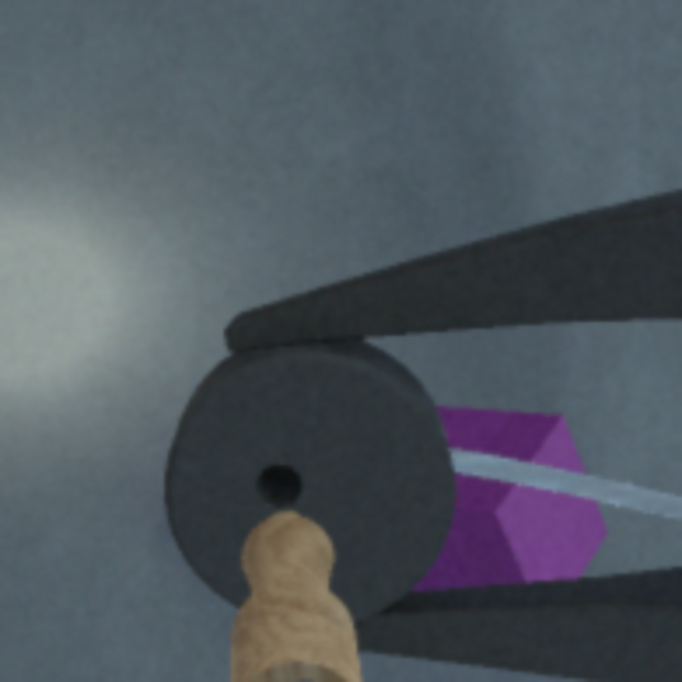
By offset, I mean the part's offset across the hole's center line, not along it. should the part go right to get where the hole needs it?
no
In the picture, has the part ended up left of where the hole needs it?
No
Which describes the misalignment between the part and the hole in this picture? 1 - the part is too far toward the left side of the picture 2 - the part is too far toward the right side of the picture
2
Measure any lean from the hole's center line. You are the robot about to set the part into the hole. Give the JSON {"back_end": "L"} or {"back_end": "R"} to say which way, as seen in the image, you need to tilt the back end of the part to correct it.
{"back_end": "L"}
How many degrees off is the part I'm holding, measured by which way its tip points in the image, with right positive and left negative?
-3°
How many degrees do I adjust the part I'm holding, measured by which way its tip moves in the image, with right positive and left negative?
3°
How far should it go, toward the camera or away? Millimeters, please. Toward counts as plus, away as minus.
+3 mm
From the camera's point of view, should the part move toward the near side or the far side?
Toward the near side.
